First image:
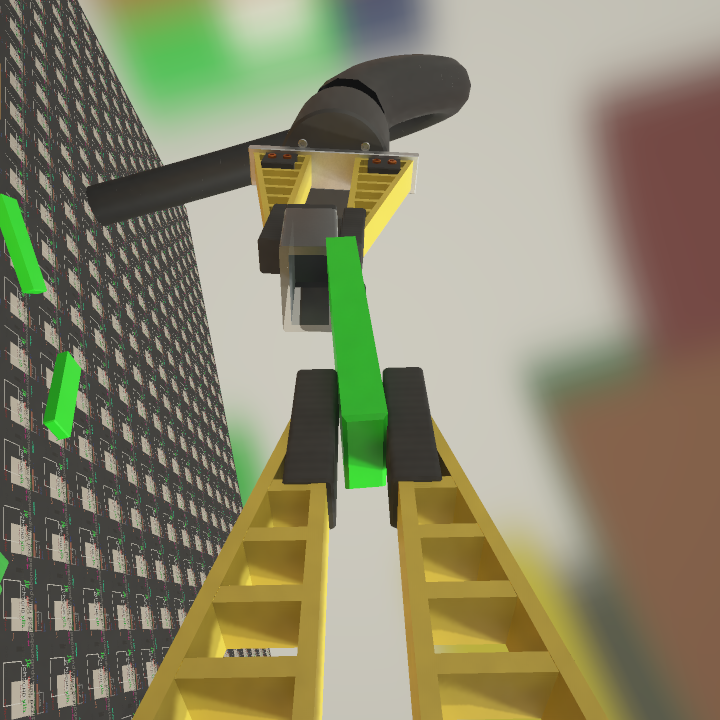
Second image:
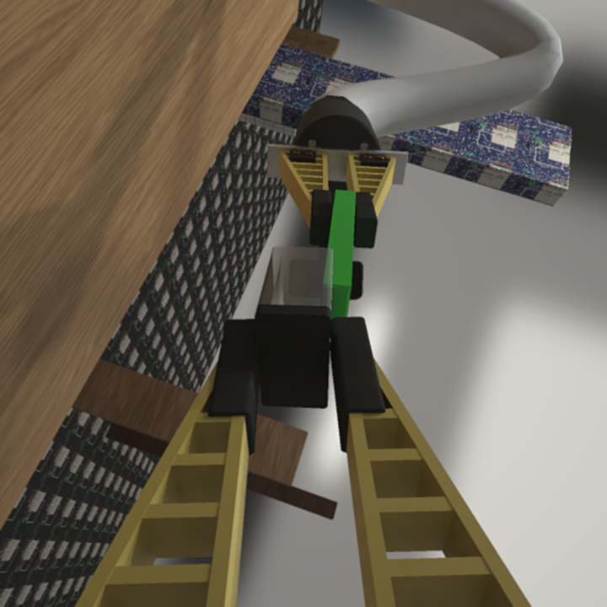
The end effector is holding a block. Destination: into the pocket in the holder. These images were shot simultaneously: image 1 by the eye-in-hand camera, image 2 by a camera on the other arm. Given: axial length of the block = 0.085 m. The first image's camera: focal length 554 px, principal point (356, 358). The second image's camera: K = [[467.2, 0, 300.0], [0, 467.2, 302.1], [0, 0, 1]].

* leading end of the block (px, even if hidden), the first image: (341, 268)
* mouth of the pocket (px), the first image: (309, 291)
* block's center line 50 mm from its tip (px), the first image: (353, 358)
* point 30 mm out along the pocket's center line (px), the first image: (307, 340)
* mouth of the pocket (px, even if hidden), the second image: (302, 291)
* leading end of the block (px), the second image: (334, 314)
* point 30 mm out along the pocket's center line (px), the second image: (307, 250)
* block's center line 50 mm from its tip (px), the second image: (340, 246)
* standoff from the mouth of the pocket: 0.7 mm
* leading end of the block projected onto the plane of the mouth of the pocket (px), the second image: (334, 315)
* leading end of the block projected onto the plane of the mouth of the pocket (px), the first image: (341, 267)

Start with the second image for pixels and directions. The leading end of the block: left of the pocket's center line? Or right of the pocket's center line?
right

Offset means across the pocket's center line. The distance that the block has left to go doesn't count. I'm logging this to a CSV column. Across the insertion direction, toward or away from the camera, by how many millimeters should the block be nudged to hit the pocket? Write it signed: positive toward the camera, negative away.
9.2

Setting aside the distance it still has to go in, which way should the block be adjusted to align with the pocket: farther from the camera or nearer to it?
Nearer

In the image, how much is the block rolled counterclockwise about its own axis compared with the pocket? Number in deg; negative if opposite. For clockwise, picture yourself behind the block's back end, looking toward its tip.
+3.1

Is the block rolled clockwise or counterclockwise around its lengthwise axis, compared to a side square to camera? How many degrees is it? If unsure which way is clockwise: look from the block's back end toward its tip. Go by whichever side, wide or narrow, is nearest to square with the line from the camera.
counterclockwise, 0.6 deg

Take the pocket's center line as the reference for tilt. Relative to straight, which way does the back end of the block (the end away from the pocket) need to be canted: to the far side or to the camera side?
Far side

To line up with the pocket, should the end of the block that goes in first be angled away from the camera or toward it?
toward

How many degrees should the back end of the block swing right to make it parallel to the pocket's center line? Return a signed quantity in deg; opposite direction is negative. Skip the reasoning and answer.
-2.3

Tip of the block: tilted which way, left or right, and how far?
2.3° to the left

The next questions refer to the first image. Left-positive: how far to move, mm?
11.1 mm
